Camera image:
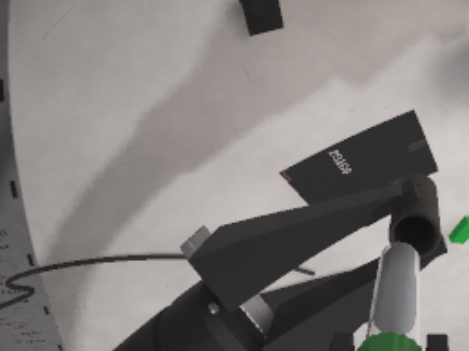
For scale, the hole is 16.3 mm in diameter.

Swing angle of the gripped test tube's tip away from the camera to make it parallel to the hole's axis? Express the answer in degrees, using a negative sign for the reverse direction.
-1
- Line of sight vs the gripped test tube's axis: 25°
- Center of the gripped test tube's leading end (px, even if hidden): (399, 258)
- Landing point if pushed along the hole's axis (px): (401, 247)
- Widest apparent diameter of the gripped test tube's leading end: 35 px
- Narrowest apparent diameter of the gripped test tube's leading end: 31 px
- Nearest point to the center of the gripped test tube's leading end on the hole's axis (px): (414, 246)
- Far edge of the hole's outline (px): (412, 254)
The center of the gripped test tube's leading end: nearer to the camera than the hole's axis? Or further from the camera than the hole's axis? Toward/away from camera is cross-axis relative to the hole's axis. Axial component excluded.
Further
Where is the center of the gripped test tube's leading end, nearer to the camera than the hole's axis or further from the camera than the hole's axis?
Further
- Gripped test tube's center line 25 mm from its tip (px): (396, 291)
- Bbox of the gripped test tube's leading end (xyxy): [382, 242, 417, 273]
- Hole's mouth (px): (414, 236)
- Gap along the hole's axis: 9.7 mm
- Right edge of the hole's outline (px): (435, 238)
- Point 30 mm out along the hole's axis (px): (412, 272)
